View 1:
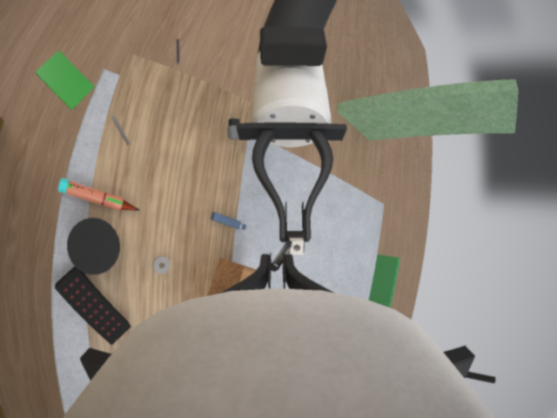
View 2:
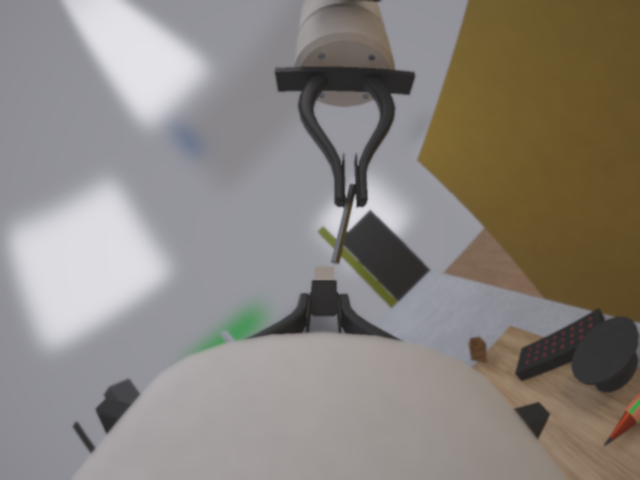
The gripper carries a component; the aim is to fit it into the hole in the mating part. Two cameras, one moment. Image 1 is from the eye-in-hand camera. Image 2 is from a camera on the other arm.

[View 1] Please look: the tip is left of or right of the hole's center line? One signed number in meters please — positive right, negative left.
-0.0044
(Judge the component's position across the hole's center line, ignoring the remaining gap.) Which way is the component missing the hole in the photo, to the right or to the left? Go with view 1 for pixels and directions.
It's missing it to the left.
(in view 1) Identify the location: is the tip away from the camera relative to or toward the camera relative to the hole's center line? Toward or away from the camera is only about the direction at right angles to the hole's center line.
Toward
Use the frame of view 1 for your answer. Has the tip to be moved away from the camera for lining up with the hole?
Yes
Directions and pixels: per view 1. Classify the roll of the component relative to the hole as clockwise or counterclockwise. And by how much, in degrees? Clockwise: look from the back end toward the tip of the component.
Can't tell exactly from this view: probably between 7° clockwise and 28° counterclockwise. A closer look or another angle would help.
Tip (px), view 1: (289,243)
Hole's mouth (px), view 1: (296,247)
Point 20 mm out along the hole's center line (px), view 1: (299,257)
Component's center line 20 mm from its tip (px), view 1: (283,252)
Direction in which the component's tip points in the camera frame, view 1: [0.22, -0.17, 0.96]
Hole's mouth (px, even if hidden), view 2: (324,268)
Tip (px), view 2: (335,263)
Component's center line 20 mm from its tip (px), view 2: (343,227)
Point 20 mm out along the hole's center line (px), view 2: (324,232)
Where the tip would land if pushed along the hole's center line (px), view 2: (335,266)
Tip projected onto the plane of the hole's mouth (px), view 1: (289,242)
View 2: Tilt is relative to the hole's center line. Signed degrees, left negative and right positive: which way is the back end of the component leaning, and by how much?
+13°
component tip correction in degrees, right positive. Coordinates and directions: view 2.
13
